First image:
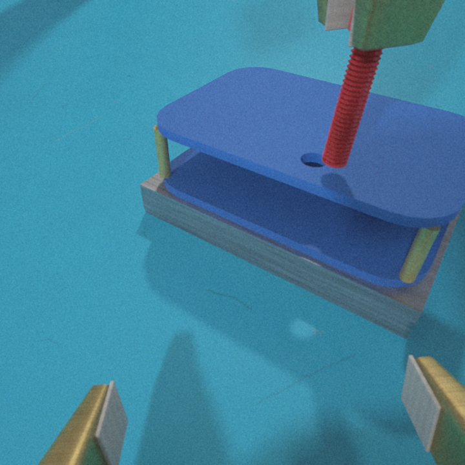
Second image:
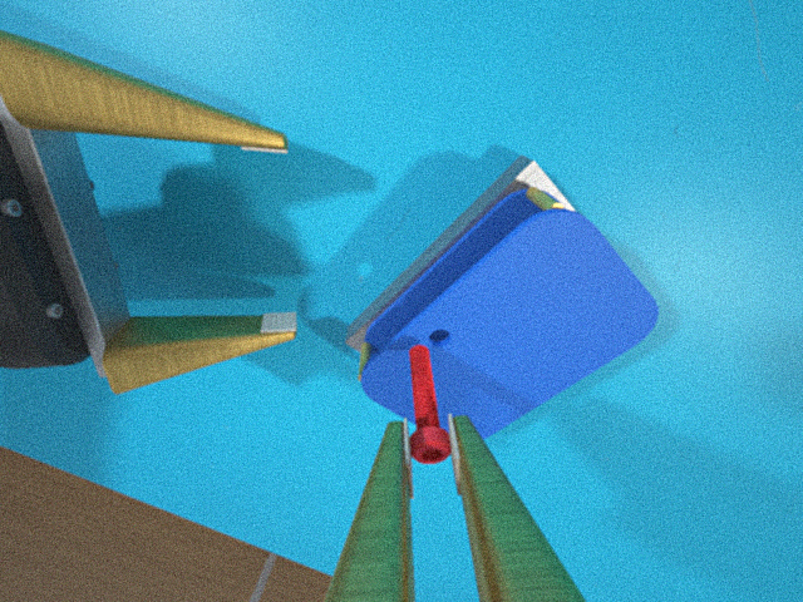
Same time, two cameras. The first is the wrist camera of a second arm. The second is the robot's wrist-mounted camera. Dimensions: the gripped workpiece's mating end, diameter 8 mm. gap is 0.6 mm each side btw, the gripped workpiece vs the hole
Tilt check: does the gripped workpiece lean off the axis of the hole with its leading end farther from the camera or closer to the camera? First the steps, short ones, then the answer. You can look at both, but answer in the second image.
Leading end at (418, 351)
30 mm back along its center line: (427, 418)
If it were straight, that would be at (426, 413)
The difference has a component of 4.8 px farther from the camera
At about 2.03 px/mm, that's 4.8 / 2.03 = 2.4 mm
Its rear end leans asin(2.4 / 30) = 5° that way, so its leading end points closer to the camera
Answer: Closer

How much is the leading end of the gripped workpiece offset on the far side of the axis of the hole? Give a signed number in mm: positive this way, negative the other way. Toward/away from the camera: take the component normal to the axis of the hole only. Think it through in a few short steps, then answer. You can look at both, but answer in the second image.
The second image: leading end at (418, 351), hole at (440, 338)
The first image: leading end at (333, 161), hole at (314, 159)
Let g be the gap along the axis, d the offset away from the second image's camera, and s the offset to the right in the second image
s ≈ -9.2 mm
In the second image it looks 3.5 mm out along the axis: 0.64 g + 0.77 d + 0.04 s = 3.5
In the first image it looks 6.0 mm across the axis (right is positive): 0.85 d - 0.53 s = 6.0
Solving: g = 4.5 mm, d = 1.3 mm
Answer: 1.3
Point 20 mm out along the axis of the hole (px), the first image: (324, 101)
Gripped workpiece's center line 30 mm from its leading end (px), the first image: (363, 61)
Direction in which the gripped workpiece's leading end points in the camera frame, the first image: [-0.09, 0.76, 0.65]
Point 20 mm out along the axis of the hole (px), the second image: (447, 374)
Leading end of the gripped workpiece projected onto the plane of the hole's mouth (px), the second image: (418, 344)
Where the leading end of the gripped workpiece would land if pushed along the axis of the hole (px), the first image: (331, 174)

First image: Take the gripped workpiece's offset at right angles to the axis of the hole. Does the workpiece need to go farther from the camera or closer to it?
Farther from the camera, by 6.9 mm.
